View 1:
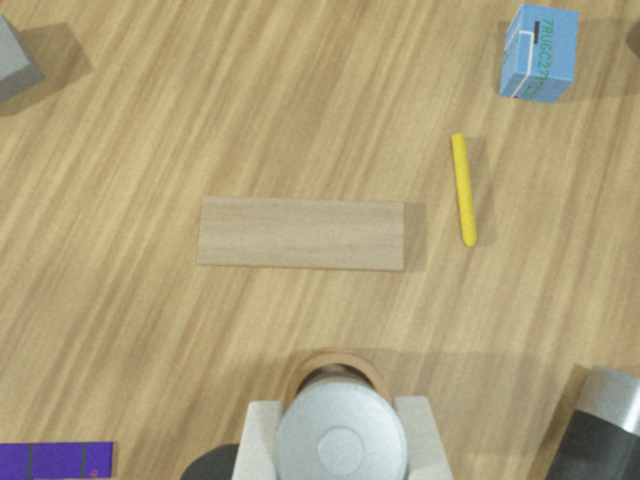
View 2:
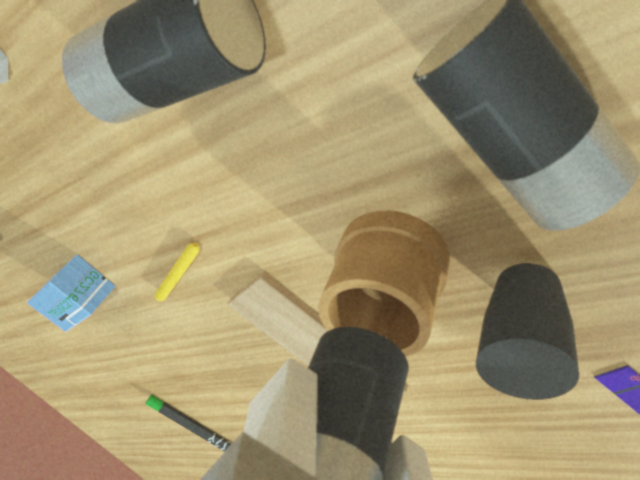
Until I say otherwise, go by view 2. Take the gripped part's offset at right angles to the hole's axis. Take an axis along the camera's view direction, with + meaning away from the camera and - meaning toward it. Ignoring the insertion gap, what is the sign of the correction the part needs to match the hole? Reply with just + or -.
+
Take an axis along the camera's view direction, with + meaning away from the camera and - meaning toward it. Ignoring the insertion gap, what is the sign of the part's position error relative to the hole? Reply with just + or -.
-
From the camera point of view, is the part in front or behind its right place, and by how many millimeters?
In front, 1.0 mm
